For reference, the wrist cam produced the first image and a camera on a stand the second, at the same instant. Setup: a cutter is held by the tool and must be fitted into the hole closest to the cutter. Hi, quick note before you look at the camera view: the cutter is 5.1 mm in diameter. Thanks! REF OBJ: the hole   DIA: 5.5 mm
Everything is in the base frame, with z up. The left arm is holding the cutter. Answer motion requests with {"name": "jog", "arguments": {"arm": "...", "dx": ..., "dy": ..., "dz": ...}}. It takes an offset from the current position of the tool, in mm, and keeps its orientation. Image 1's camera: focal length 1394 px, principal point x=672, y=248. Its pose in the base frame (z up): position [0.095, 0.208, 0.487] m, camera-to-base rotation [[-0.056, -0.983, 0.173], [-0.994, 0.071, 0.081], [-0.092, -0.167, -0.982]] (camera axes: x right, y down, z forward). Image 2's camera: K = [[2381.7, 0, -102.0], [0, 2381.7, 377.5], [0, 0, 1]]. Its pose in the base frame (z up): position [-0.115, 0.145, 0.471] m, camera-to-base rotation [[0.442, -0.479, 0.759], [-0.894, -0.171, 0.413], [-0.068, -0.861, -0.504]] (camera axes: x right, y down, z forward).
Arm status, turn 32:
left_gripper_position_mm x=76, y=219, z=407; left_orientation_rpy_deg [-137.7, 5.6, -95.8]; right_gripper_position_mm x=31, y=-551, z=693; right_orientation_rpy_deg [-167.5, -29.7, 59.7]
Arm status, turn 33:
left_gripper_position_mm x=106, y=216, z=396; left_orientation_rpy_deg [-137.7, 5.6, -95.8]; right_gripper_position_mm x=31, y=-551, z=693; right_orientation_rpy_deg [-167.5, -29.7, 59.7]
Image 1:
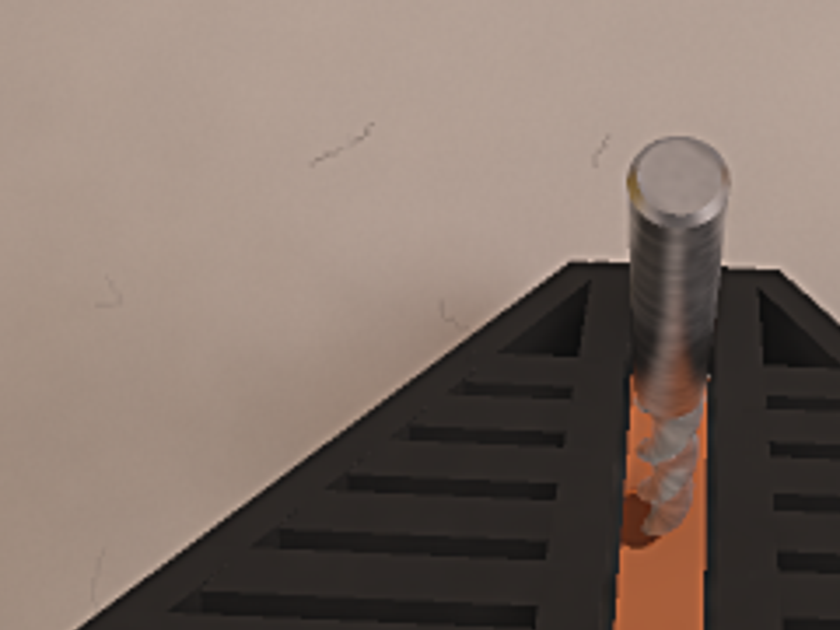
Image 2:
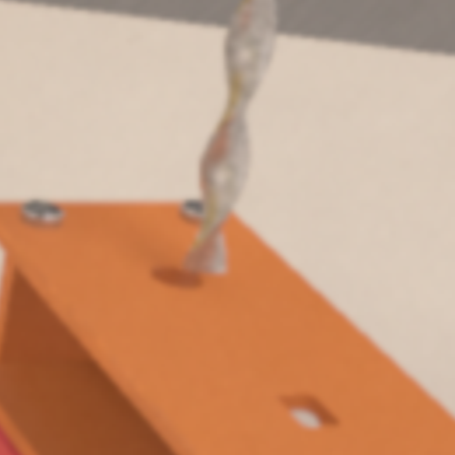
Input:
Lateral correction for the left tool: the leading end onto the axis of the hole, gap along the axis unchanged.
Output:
{"name": "jog", "arguments": {"arm": "left", "dx": 0, "dy": 3, "dz": 0}}

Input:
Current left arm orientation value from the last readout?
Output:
[-137.7, 5.6, -95.8]
